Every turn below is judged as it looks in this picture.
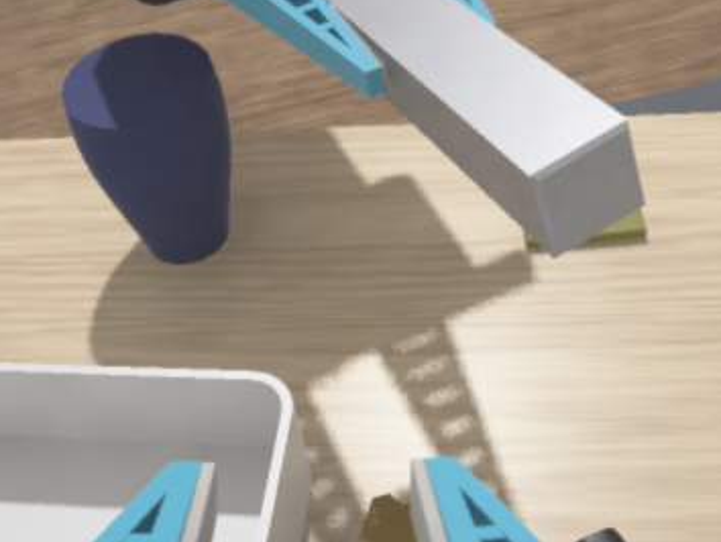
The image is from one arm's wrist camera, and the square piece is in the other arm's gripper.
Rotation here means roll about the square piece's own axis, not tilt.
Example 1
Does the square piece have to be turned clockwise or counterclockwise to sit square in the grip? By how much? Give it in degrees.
clockwise, 10°
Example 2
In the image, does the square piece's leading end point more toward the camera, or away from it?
toward
